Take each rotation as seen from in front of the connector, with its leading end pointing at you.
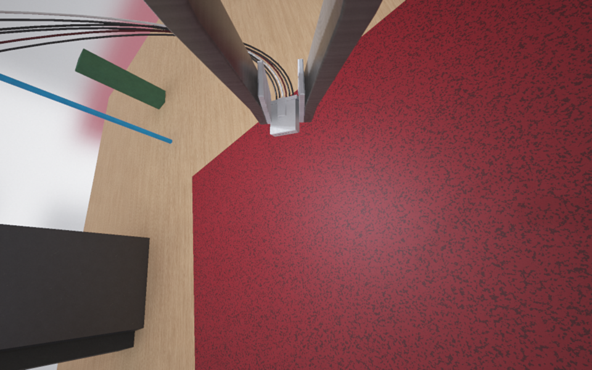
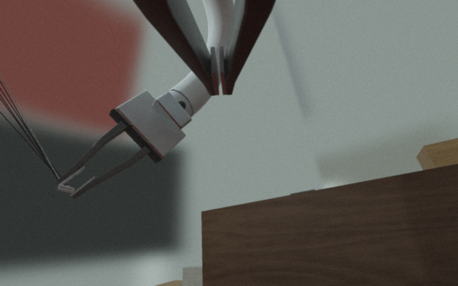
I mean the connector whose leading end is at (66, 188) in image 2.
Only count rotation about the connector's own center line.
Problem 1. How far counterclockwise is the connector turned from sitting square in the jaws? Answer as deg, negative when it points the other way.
26
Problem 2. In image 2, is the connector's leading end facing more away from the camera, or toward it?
toward
